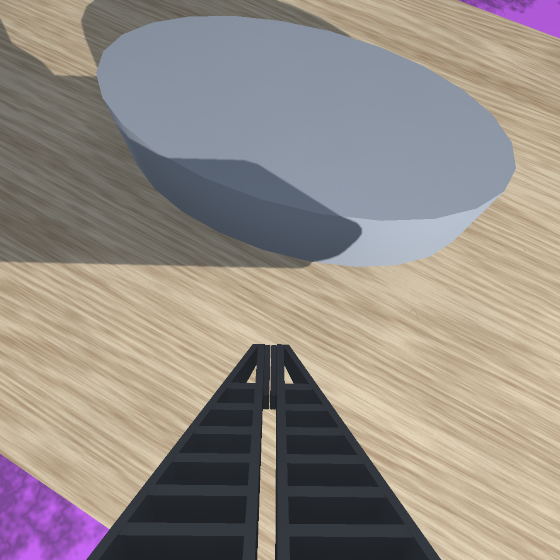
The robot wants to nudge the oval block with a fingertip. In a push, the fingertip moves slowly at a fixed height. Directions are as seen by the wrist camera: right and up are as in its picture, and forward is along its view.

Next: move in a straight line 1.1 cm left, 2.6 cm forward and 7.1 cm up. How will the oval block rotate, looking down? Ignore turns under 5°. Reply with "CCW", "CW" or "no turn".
CW
